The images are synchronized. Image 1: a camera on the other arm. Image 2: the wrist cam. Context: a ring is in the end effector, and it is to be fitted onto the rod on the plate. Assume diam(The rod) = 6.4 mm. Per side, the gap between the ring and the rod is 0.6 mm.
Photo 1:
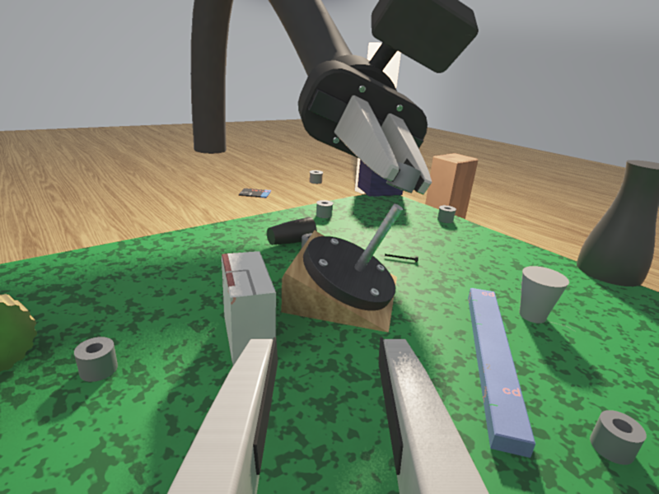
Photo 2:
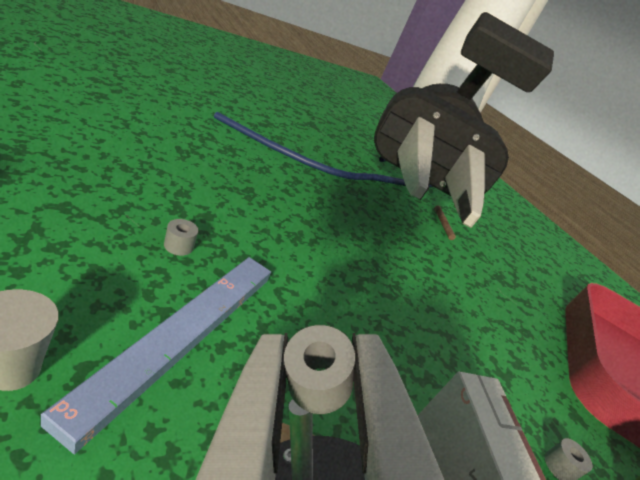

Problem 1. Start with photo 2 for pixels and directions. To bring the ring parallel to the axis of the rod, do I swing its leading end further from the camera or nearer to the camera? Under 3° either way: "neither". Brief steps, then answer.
If it were straight, the ring would be seen about 46° from end-on
It's seen about 25° from end-on
Its rear end leans 46 - 25 = 21° nearer to the camera, so its leading end points further from the camera
Answer: Nearer
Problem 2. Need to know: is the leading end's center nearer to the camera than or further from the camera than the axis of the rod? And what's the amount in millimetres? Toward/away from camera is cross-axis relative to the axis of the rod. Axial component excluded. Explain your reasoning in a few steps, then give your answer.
Photo 2: leading end at (320, 381), rod at (300, 405)
Photo 1: leading end at (399, 188), rod at (398, 206)
Let g be the gap along the axis, d the offset away from photo 2's camera, and s the offset to the right in photo 2
s ≈ 5.4 mm
In photo 2 it looks 5.5 mm out along the axis: 0.68 g + 0.73 d - 0.02 s = 5.5
In photo 1 it looks 9.6 mm out along the axis: 0.96 g - 0.25 d - 0.16 s = 9.6
Solving: g = 10.4 mm, d = -2.0 mm
Answer: 2.0 mm nearer
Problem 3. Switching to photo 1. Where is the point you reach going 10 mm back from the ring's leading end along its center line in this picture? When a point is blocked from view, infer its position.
(405, 172)
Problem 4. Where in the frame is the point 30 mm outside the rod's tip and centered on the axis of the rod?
(425, 164)
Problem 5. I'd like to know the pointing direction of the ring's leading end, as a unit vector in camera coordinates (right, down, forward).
[-0.38, 0.91, 0.13]
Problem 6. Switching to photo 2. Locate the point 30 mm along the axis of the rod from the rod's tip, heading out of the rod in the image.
(298, 315)
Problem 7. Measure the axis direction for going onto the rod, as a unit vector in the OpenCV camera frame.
[0.00, 0.90, 0.43]
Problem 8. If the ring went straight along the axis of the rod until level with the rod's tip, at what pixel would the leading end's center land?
(320, 411)
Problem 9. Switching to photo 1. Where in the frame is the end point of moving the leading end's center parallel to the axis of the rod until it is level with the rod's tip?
(390, 202)
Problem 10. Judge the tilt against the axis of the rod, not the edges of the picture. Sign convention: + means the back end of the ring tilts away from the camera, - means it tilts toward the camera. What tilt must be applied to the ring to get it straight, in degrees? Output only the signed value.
-18
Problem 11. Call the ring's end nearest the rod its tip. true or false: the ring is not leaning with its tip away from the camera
true
